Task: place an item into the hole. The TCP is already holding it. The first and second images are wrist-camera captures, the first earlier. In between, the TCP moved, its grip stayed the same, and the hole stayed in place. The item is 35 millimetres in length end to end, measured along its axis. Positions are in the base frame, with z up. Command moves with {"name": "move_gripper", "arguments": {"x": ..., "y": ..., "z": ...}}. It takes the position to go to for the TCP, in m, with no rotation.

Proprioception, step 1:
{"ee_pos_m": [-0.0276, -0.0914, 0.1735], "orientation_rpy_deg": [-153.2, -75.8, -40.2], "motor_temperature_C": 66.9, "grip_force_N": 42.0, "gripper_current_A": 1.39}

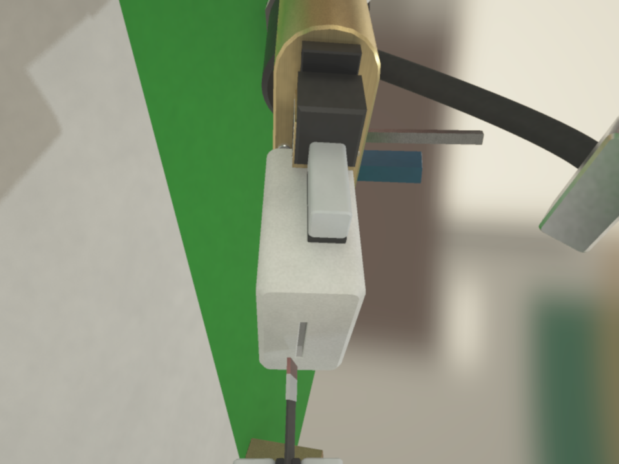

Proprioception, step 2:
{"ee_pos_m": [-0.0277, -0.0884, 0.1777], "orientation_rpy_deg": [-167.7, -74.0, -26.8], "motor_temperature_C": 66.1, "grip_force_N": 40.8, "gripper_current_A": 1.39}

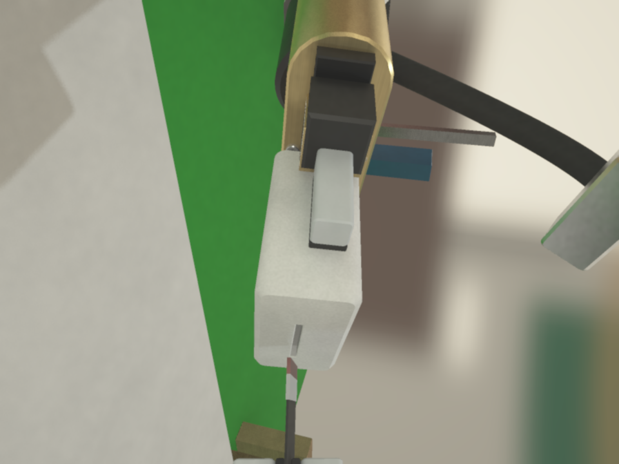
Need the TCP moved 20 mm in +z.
{"name": "move_gripper", "arguments": {"x": -0.0277, "y": -0.0884, "z": 0.1977}}
